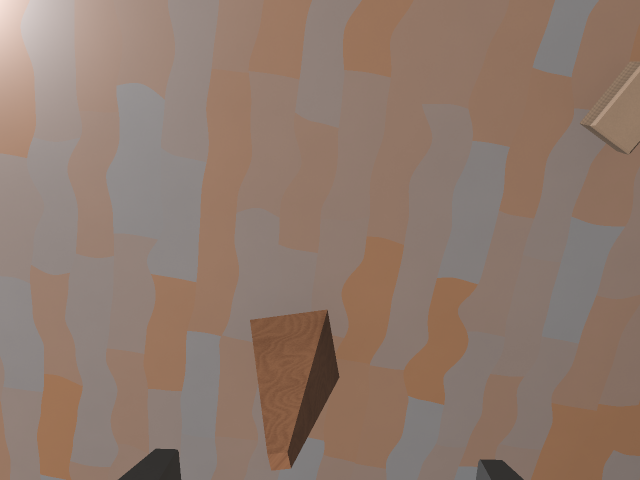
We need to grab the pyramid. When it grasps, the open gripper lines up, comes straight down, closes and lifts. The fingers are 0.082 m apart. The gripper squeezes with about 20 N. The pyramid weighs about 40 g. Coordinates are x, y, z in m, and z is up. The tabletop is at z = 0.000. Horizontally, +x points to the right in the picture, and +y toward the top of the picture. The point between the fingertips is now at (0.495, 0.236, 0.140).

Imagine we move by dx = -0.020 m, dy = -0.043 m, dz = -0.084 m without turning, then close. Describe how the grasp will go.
It's held firmly, and lifts cleanly.
